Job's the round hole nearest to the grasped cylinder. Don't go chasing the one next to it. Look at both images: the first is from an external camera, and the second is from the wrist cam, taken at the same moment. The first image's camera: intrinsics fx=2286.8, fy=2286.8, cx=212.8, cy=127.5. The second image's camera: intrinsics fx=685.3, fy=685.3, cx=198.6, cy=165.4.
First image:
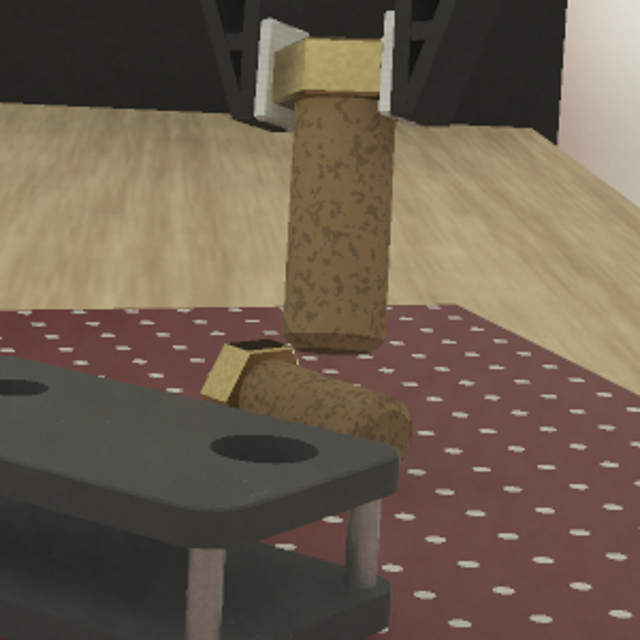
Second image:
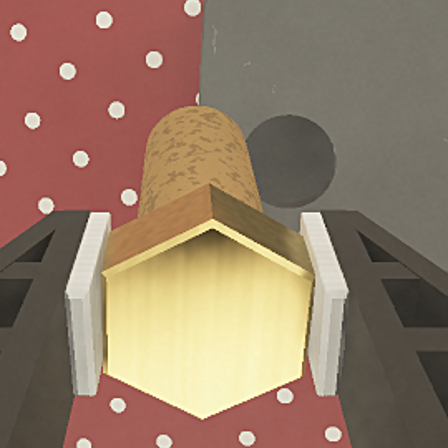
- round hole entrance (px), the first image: [264, 448]
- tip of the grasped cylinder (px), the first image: [333, 351]
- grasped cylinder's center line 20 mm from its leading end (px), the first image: [339, 214]
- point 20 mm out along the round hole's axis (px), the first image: [271, 318]
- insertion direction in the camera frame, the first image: [-0.05, 0.99, 0.12]
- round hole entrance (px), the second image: [287, 162]
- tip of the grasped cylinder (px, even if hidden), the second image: [196, 149]
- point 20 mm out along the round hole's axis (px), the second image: [286, 181]
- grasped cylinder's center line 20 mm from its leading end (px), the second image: [199, 208]
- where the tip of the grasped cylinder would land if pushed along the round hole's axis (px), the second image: [210, 136]
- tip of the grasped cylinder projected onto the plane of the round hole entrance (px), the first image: [326, 471]
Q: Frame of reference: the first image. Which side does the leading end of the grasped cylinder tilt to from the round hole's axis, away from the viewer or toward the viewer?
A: toward
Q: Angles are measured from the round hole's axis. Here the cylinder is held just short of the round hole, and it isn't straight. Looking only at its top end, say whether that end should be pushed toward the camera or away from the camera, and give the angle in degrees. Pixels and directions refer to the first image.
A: Toward the camera, 17.2°
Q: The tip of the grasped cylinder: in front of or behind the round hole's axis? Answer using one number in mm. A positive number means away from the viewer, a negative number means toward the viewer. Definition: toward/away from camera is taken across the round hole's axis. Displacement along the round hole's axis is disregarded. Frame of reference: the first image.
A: -10.7
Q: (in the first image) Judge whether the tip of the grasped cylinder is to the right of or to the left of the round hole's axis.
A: right
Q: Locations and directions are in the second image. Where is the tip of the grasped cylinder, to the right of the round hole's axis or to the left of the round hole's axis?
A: left
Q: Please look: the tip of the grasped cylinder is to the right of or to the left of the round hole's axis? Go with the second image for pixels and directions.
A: left
